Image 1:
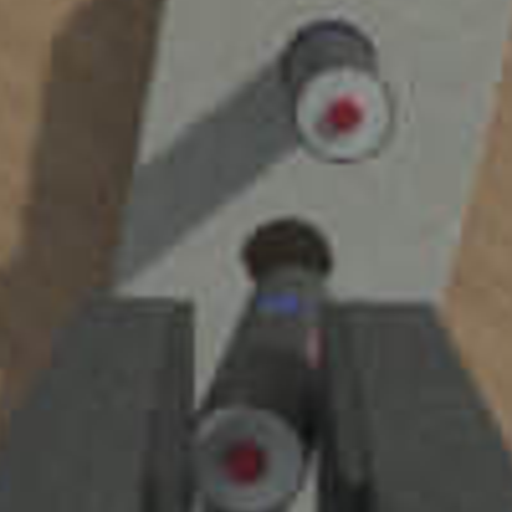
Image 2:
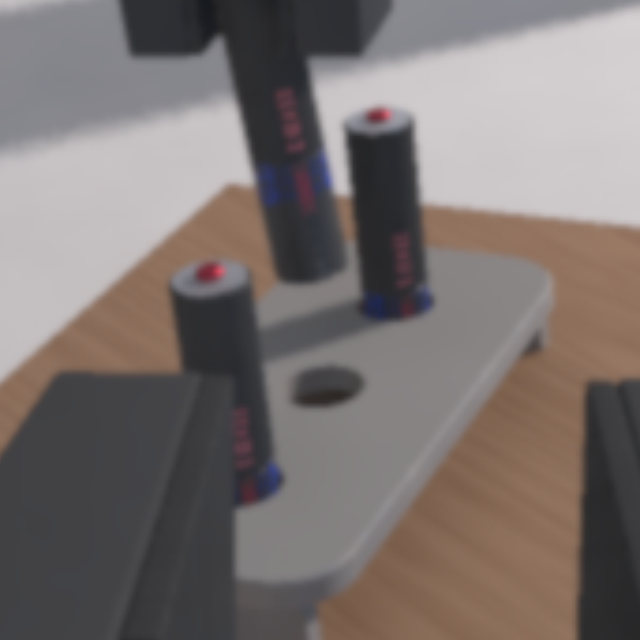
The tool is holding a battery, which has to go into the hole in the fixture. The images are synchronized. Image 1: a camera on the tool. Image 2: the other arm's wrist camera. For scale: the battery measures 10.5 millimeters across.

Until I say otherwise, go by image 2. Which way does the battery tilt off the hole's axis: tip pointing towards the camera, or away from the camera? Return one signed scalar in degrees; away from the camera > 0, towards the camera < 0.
-5

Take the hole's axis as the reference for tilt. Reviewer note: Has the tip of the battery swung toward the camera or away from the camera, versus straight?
The tip has swung 5° toward the camera.

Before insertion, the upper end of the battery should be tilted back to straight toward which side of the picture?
Right

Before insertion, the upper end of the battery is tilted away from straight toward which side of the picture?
Left
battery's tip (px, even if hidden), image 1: [292, 308]
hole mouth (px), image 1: [286, 261]
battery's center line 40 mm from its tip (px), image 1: [251, 441]
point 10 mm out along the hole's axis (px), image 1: [287, 286]
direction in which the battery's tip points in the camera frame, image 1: [0.11, -0.21, 0.97]
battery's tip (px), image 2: [312, 271]
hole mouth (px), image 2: [323, 386]
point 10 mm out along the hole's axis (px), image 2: [316, 324]
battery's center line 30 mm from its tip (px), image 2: [268, 64]
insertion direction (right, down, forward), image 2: [0.08, 0.90, 0.43]
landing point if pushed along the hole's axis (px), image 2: [326, 386]
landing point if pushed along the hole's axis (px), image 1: [289, 260]

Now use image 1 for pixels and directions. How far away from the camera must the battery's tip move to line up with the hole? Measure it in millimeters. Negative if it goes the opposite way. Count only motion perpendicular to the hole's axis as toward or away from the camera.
0
